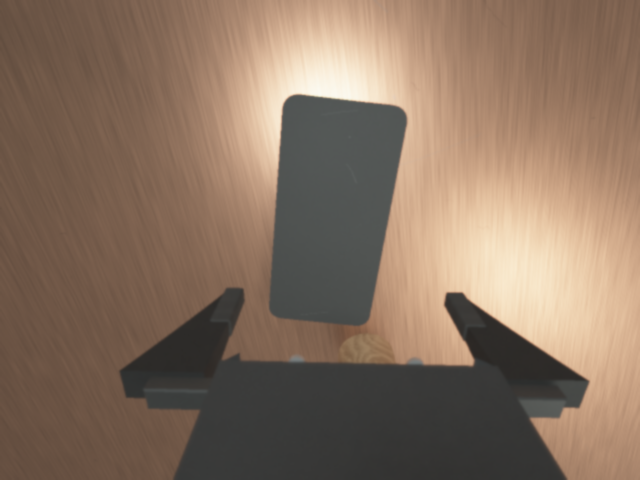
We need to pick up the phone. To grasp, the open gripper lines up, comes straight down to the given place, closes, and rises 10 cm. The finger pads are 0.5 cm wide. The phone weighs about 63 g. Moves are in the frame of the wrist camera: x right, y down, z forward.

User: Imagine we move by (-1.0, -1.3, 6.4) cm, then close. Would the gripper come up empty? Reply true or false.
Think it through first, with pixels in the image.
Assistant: Open fingertips: (249, 259) and (393, 262)
Their height above the table: 0.3 cm
Way in: clear.
The fingers overlap it by 0.6 cm from their tips.
Width at the pads: 6.7 cm
Once gripped, the pads press on it about 5° from head-on.
Weight: about 63 g
Center of mass: (330, 222), 2.7 cm horizontally from the middle of where it's gripped
The pads can hold that.
Answer: false
